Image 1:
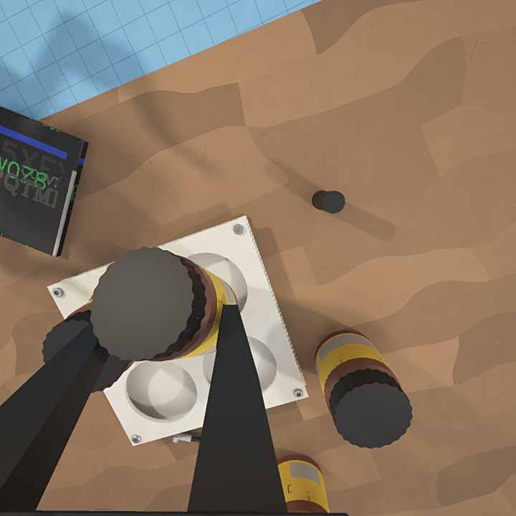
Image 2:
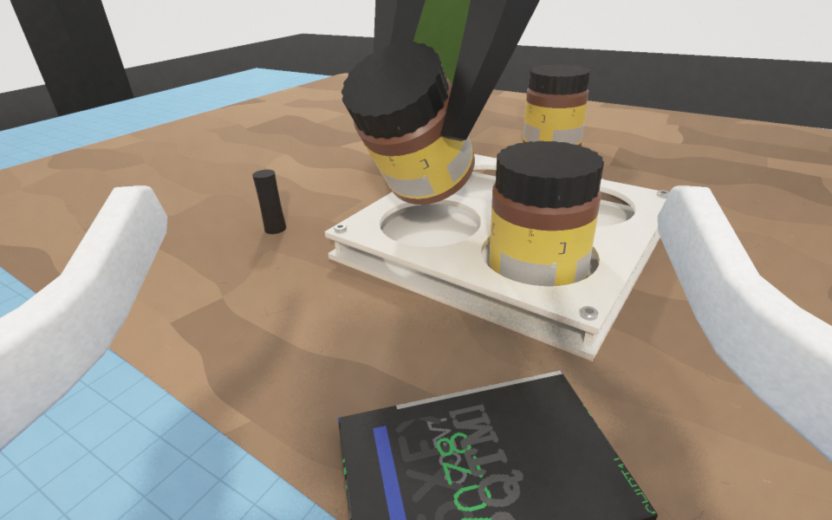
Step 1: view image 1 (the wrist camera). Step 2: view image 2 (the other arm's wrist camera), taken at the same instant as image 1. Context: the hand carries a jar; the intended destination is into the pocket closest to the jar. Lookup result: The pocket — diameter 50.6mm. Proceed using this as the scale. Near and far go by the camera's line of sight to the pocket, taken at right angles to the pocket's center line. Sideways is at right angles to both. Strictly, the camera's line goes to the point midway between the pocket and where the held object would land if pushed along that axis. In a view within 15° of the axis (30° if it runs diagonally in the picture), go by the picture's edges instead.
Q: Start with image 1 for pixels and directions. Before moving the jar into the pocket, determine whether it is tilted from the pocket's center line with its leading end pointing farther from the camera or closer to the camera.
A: farther
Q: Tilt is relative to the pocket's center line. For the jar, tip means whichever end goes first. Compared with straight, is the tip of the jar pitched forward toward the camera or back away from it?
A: The tip is pitched back away from the camera.
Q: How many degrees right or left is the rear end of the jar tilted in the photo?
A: 23° left.
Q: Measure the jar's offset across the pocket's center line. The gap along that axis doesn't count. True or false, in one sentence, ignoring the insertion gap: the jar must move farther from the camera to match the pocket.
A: False, it must not move farther from the camera.
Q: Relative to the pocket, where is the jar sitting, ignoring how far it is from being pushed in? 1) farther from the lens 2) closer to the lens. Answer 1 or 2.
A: 1
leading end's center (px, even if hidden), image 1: (201, 313)
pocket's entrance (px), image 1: (207, 291)
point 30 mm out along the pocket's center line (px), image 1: (196, 311)
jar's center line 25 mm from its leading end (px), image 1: (180, 309)
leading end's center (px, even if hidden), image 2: (431, 170)
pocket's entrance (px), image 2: (430, 220)
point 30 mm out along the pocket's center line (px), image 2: (428, 164)
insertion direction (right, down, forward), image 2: [0.04, 0.86, 0.52]
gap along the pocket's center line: 0.0255 m
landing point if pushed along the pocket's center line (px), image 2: (432, 217)
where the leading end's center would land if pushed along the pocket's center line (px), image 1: (210, 296)
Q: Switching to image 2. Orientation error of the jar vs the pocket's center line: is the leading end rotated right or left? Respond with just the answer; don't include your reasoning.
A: right
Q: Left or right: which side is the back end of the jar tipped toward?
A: Left
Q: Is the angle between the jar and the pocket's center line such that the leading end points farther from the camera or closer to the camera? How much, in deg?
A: 26° farther
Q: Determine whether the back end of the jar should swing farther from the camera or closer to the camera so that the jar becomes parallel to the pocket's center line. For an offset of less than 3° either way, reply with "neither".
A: farther
